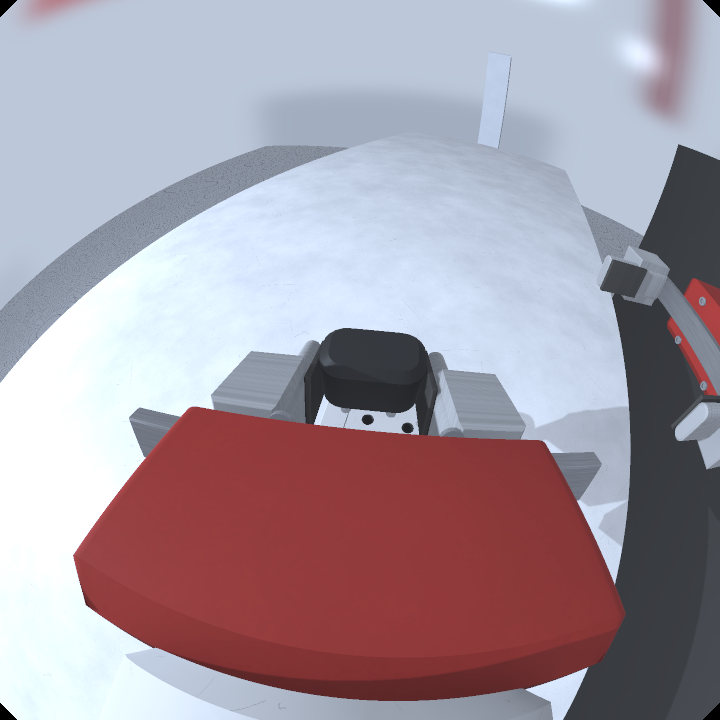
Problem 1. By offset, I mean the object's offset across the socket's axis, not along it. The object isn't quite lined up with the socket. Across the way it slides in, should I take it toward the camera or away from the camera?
away
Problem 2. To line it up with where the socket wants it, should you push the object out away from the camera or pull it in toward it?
Push out
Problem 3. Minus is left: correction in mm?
9.0 mm
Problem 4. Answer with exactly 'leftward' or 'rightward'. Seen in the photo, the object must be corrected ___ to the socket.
rightward
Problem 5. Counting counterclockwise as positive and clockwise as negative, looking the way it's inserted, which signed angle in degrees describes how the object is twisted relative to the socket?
8.6°
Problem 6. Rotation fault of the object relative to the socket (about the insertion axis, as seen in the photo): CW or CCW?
CCW
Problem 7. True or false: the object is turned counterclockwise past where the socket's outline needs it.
True
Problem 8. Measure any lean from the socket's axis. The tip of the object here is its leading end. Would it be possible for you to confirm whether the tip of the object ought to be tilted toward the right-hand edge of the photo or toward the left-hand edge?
It ought to be tilted toward the right-hand edge.
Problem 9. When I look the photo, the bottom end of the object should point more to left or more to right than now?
right
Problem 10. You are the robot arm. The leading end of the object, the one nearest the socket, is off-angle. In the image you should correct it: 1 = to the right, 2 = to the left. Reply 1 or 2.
1
